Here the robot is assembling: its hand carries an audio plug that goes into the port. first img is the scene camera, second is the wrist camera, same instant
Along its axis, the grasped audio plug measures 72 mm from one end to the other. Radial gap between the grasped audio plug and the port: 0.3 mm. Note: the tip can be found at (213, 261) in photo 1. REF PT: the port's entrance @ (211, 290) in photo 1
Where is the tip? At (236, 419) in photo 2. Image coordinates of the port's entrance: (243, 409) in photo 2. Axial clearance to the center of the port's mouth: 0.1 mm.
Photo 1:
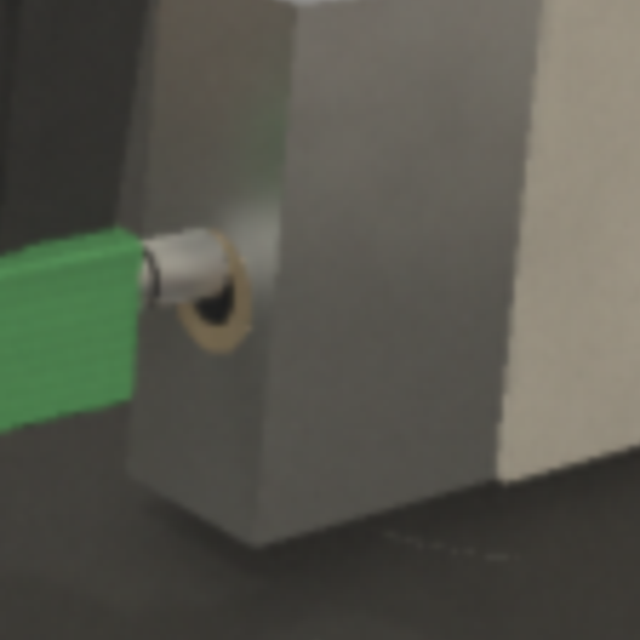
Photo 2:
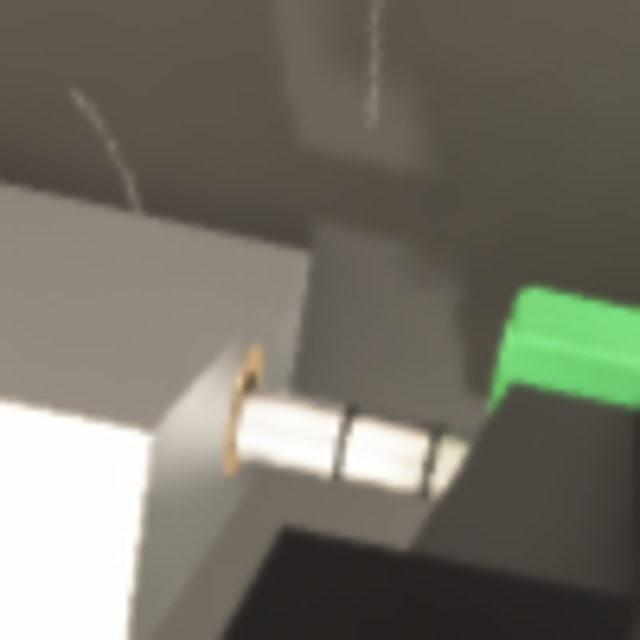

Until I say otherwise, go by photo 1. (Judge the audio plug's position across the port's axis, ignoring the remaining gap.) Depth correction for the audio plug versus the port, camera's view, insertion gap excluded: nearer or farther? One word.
farther
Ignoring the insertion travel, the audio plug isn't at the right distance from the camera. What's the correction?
Move it farther from the camera.
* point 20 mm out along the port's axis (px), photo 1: (42, 326)
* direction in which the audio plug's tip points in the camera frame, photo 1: [0.77, -0.08, 0.63]
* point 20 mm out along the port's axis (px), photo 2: (468, 457)
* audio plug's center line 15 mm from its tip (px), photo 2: (409, 456)
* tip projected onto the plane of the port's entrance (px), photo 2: (234, 419)
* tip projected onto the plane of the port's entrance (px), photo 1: (215, 260)
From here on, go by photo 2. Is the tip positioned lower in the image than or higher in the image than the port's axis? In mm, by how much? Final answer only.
lower, 1.0 mm
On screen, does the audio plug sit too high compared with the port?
No
